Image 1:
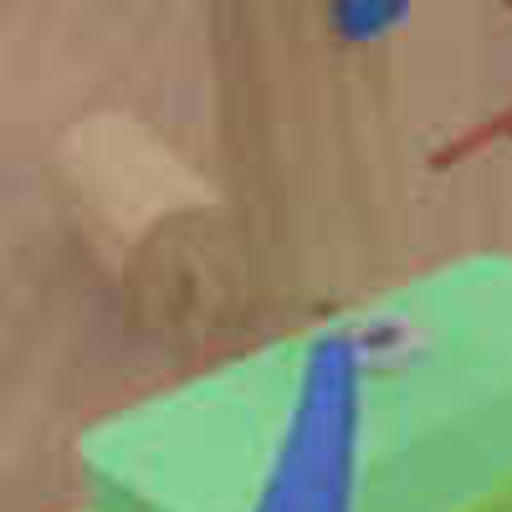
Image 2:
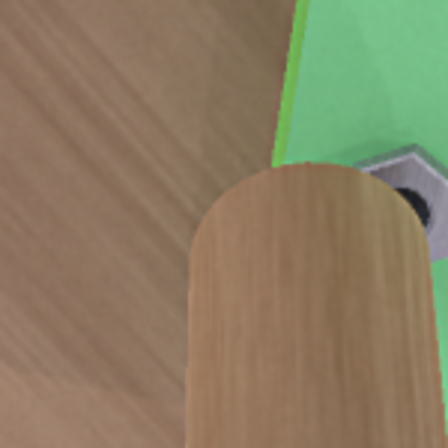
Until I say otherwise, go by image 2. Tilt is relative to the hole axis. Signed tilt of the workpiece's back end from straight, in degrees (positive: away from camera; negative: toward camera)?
+5°
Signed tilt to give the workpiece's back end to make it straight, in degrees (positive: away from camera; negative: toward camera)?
-5°
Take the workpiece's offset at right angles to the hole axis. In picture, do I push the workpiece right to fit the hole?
Yes
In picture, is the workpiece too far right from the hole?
No
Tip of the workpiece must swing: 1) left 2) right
2
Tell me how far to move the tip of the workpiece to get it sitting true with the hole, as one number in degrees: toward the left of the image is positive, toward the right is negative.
-11°
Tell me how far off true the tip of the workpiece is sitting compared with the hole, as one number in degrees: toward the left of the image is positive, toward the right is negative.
11°
